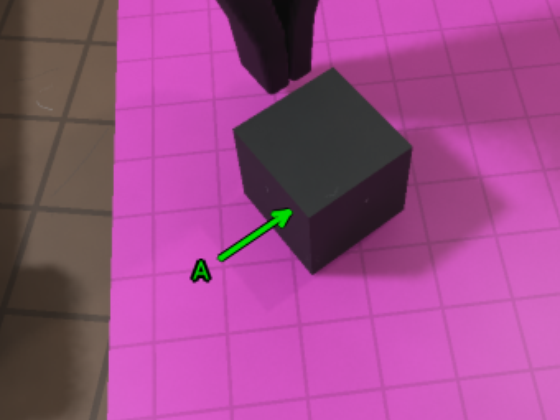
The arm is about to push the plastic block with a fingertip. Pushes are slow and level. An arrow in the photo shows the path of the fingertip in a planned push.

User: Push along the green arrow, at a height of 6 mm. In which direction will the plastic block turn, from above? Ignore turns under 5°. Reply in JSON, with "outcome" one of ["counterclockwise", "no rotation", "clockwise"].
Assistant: {"outcome": "no rotation"}

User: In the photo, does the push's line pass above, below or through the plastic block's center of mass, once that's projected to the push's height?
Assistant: Through it

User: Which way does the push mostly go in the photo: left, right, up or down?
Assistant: right
